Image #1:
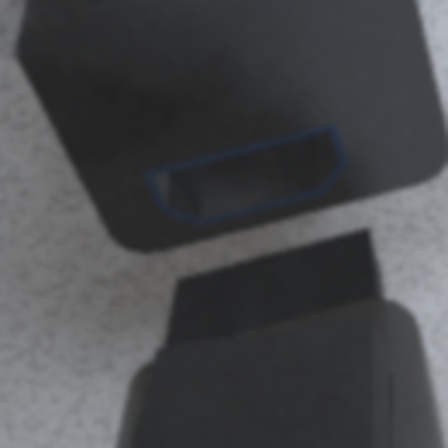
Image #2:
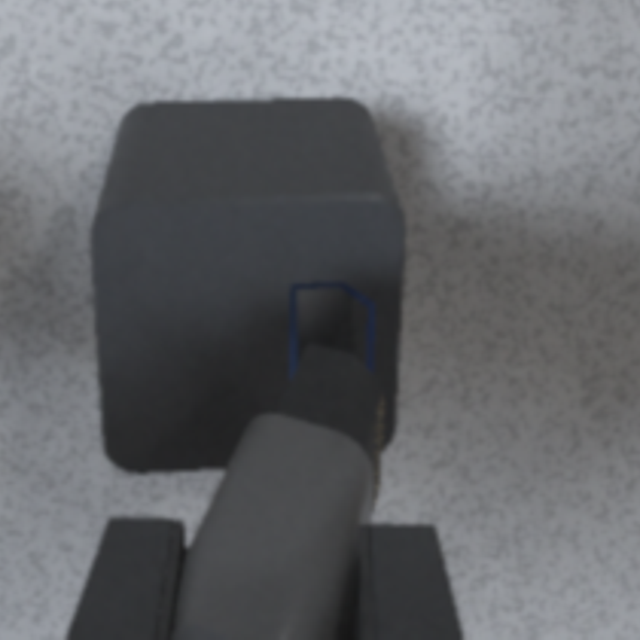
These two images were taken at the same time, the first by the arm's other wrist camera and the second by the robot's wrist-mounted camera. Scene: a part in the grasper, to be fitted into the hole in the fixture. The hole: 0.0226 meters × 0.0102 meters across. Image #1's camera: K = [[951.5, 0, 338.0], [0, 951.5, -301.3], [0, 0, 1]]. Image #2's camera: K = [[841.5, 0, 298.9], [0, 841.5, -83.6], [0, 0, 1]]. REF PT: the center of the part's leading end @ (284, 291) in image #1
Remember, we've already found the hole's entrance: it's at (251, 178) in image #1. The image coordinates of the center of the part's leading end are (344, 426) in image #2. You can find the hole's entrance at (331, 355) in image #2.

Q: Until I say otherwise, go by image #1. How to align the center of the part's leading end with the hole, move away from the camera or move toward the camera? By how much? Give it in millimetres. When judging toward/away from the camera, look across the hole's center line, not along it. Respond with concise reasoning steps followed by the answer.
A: Image #1: leading end at (284, 291), hole at (251, 178)
Image #2: leading end at (344, 426), hole at (331, 355)
Let g be the gap along the axis, d the offset away from image #1's camera, and s the offset to the right in image #1
s ≈ 3.0 mm
In image #1 it looks 11.6 mm out along the axis: 0.8 g + 0.61 d - 0.01 s = 11.6
In image #2 it looks 0.3 mm across the axis (right is positive): 0.94 d + 0.34 s = 0.3
Solving: g = 15.1 mm, d = -0.8 mm
So: 0.8 mm away

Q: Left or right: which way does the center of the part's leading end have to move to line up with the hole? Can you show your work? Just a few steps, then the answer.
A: Leading end at (284, 291), hole at (251, 178)
Gap along the axis ≈ 15.3 mm
Pushed straight in, it lands at (275, 171)
Its miss has a component of 23.9 px right
Scale that way ≈ 7.96 px/mm
Offset = 23.9 / 7.96 = 3.0 mm
So: Left

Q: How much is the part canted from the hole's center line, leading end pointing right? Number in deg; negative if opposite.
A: 4

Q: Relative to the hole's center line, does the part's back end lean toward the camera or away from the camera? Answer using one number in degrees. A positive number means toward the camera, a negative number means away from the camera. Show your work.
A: If it were straight, the part would be seen about 58° from end-on
It's seen about 35° from end-on
Its back end leans 58 - 35 = 23° toward the camera, so its leading end points away from the camera
So: 23

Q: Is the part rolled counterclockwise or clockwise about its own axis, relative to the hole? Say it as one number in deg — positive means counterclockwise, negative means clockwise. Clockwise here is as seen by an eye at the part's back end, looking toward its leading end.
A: 0

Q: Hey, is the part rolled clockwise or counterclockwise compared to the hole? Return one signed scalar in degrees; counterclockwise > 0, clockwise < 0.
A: 0
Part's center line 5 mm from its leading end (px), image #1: (283, 323)
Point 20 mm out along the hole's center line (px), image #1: (259, 343)
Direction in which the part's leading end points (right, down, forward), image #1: [-0.05, -0.05, 1.00]
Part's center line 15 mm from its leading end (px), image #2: (306, 533)
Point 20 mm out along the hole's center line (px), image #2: (350, 480)
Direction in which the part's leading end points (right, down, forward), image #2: [0.33, -0.22, 0.92]
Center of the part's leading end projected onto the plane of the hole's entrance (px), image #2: (330, 337)
